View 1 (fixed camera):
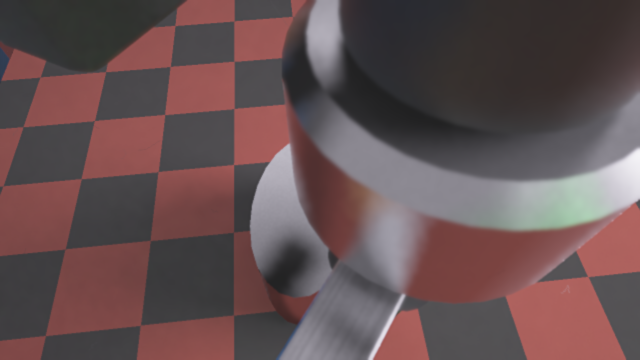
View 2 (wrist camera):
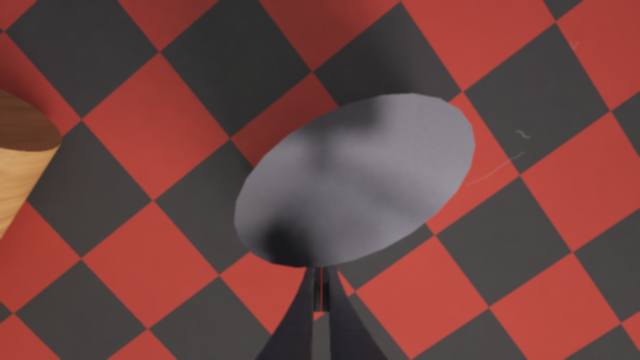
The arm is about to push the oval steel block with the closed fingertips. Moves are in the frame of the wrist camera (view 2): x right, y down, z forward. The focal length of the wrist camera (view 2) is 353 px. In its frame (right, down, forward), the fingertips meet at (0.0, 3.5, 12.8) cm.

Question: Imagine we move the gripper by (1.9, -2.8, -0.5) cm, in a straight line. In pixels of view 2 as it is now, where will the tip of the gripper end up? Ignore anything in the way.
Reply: (375, 200)

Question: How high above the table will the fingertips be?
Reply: 0.8 cm

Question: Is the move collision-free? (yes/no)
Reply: no

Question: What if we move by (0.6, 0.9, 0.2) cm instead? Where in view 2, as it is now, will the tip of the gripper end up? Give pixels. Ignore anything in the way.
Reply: (337, 300)

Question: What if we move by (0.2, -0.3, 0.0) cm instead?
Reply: (326, 268)

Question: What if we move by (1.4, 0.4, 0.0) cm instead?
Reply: (361, 288)
